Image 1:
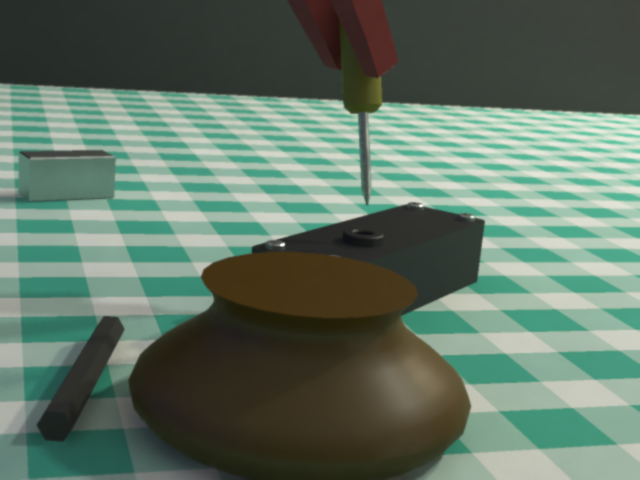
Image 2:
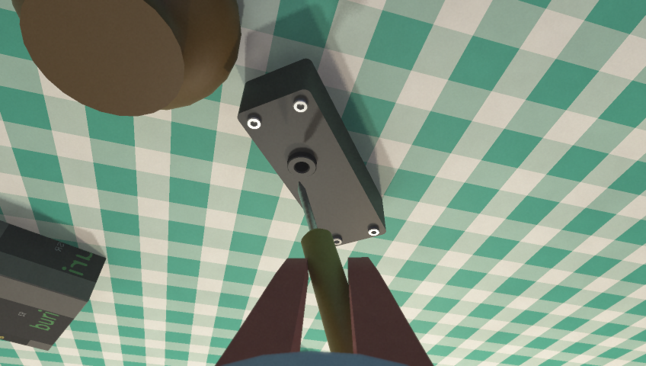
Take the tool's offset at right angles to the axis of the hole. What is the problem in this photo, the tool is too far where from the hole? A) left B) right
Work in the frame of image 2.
A
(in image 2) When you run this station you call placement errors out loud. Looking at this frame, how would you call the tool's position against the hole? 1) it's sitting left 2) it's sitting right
1
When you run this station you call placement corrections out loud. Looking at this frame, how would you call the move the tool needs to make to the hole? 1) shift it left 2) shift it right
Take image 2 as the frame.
2
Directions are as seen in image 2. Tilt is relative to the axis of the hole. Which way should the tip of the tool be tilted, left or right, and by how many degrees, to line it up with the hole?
Right, 15 degrees
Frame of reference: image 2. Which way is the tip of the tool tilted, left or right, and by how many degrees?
Left, 15 degrees
